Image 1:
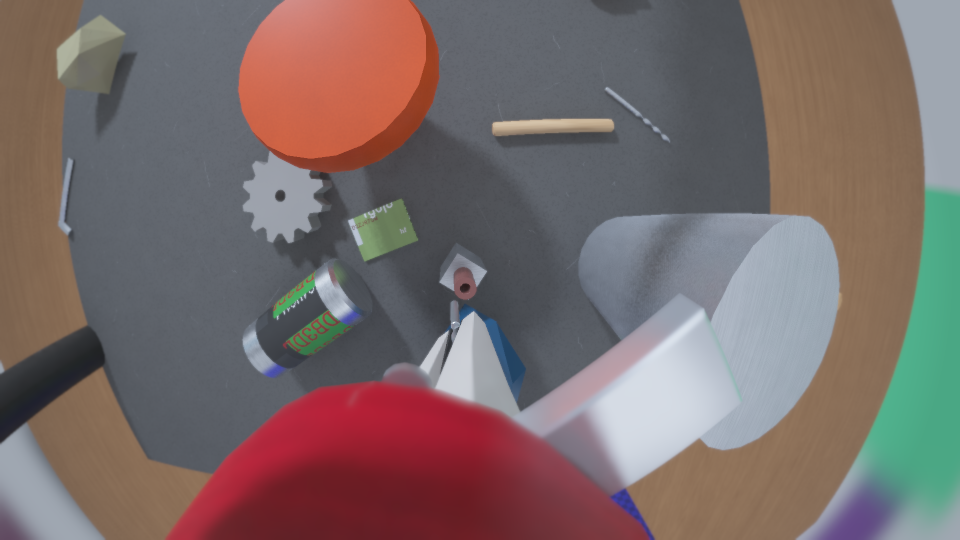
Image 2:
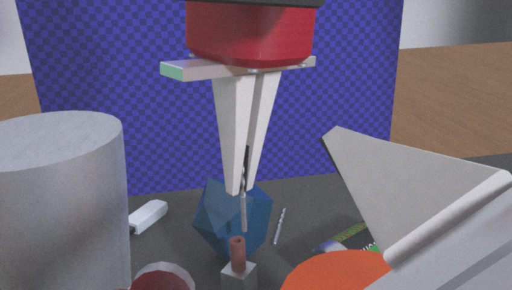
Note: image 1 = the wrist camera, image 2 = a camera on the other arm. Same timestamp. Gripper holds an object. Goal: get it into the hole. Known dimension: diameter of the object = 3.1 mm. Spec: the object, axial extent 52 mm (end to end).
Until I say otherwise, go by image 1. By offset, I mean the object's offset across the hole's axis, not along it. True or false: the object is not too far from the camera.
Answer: False
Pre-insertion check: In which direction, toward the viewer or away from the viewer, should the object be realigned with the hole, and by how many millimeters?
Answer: Toward the viewer, 5 mm
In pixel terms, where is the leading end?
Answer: [454, 304]
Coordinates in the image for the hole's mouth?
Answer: [465, 288]
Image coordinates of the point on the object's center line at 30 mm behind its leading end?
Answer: [456, 334]
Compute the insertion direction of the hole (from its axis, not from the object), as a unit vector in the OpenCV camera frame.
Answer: [-0.09, -0.22, 0.97]
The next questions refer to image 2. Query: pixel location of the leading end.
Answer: [244, 230]
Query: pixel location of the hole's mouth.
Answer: [237, 240]
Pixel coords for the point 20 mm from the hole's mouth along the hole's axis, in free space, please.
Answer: [235, 210]
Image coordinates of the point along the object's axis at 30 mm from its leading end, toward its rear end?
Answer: [242, 185]
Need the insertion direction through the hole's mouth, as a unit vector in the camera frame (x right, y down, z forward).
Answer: [0.03, 0.92, 0.39]
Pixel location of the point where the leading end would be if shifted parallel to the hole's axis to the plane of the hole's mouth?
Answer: [244, 234]
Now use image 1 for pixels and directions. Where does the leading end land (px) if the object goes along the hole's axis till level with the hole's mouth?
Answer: [454, 302]
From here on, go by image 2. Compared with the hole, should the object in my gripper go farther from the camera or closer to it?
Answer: It should go closer to the camera.
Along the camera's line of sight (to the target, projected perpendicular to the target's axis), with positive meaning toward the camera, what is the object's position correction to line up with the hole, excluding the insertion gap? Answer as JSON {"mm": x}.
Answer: {"mm": 6}
